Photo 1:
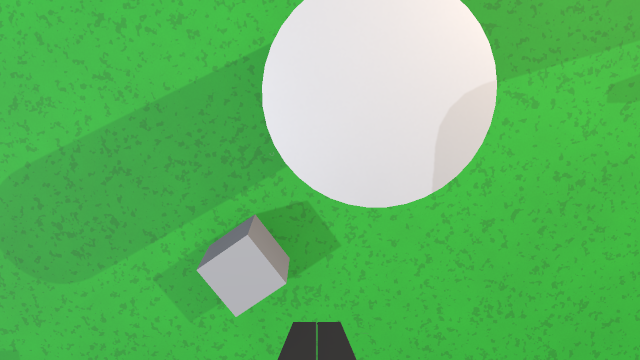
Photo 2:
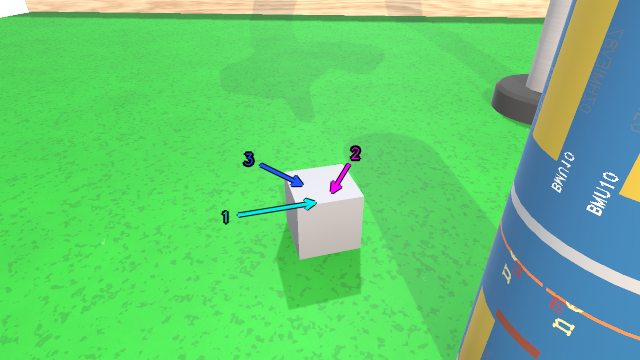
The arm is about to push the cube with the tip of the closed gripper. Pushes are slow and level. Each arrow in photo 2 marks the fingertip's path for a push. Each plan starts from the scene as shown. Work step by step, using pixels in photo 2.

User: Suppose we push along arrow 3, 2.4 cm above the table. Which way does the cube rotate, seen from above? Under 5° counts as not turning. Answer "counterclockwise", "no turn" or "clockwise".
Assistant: Center of mass: (321, 209)
Path: (261, 165) to (301, 184)
The line of the push goes through the center of mass.
The fingertip meets that side 34° from head-on, so it slides along it, and the force ends up right of the center of mass.
That turns it counterclockwise.
Answer: counterclockwise

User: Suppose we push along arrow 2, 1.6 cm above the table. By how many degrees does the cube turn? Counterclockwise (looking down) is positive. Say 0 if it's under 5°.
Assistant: Center of mass: (321, 209)
Path: (348, 164) to (332, 191)
The line of the push goes through the center of mass.
The fingertip meets that side 36° from head-on, so it slides along it, and the force ends up left of the center of mass.
That turns it clockwise.
Answer: -7
